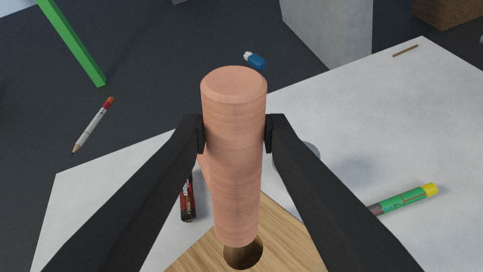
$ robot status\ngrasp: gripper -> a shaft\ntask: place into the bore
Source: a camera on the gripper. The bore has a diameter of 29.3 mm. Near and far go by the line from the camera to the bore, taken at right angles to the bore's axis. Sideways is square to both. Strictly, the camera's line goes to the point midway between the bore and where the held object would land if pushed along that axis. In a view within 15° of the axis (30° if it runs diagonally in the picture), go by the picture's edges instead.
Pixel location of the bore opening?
(242, 249)
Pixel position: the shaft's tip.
(236, 229)
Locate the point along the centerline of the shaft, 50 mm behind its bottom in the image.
(235, 171)
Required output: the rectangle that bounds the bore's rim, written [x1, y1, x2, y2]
[223, 230, 263, 270]
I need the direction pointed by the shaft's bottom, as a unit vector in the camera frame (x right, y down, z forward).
[0.00, 0.75, 0.66]
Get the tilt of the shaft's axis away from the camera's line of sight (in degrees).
32.1°
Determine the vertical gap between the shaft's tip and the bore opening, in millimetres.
44 mm
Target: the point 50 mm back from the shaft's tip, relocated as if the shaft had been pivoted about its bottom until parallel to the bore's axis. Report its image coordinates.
(208, 178)
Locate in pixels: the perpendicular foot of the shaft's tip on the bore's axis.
(224, 217)
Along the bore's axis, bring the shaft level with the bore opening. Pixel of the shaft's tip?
(253, 261)
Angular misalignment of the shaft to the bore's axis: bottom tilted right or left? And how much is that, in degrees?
left, 14.7°
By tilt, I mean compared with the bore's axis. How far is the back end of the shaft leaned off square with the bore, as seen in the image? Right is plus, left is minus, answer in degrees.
14.7°
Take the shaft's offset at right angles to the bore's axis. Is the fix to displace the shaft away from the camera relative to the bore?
Yes
